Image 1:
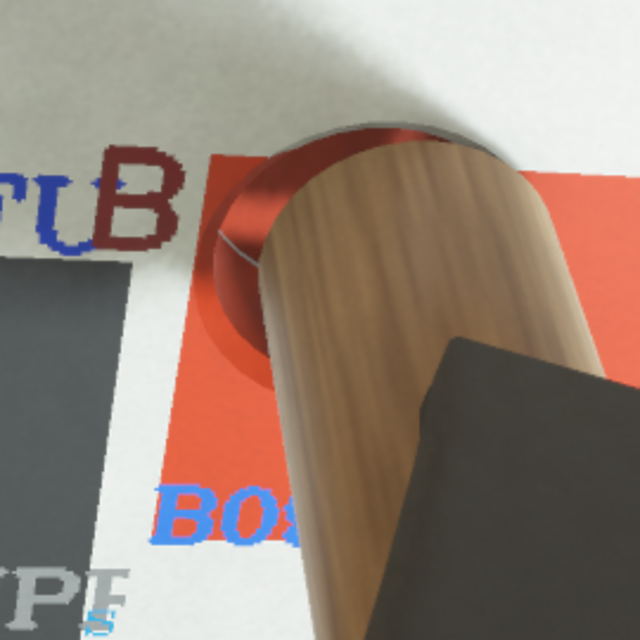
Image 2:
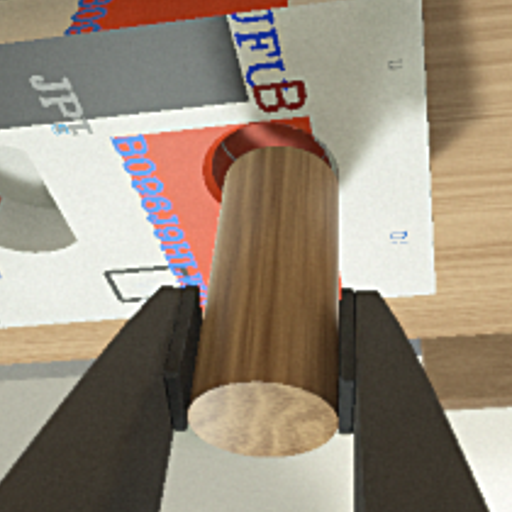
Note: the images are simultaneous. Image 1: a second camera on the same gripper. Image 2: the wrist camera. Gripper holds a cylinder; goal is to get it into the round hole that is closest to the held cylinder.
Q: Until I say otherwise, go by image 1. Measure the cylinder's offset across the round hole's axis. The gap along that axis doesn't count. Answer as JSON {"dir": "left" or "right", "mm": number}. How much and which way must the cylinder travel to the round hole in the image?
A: {"dir": "left", "mm": 2.6}

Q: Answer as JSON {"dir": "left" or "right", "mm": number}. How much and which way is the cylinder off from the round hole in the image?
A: {"dir": "right", "mm": 2.6}

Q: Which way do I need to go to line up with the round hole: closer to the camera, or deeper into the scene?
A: Deeper into the scene.

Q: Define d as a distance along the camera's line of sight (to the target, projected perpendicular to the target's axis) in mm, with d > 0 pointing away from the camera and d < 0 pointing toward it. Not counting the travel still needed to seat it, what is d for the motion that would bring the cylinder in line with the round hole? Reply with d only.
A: 0.8

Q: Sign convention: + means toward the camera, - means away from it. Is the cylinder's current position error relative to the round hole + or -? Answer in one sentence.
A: The error is +.
